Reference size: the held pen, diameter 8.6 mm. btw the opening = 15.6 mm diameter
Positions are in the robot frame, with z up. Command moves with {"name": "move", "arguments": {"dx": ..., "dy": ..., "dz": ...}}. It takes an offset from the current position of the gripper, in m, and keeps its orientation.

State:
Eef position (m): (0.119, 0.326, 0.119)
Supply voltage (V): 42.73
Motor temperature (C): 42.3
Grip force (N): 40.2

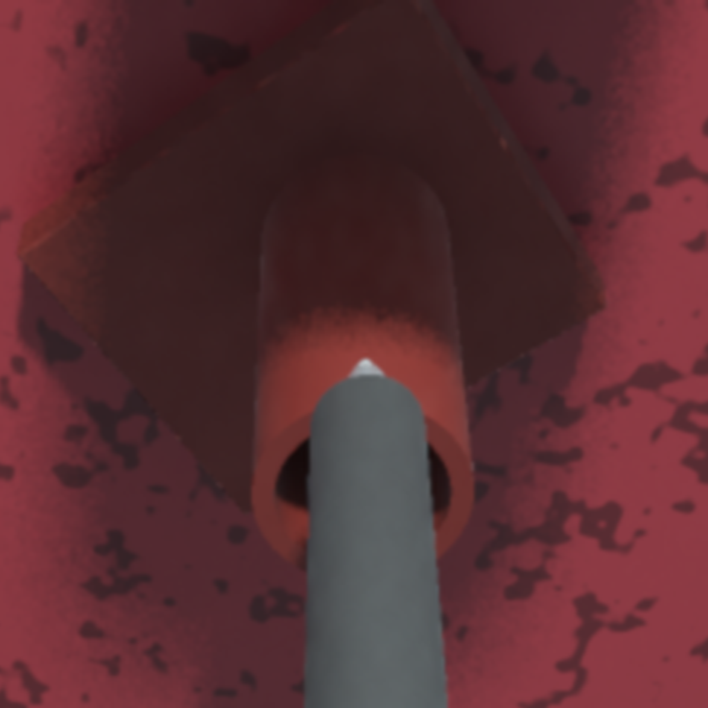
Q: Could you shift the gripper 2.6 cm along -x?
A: {"name": "move", "arguments": {"dx": -0.026, "dy": 0.000, "dz": 0.000}}
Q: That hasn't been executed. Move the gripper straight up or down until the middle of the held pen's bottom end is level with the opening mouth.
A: {"name": "move", "arguments": {"dx": 0.000, "dy": 0.000, "dz": -0.004}}
